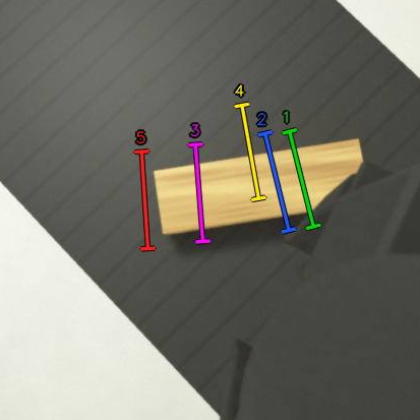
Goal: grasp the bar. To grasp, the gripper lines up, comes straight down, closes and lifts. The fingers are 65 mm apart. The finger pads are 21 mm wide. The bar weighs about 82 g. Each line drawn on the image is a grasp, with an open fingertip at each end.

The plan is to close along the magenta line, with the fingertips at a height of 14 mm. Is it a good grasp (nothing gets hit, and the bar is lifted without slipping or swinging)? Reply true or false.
true
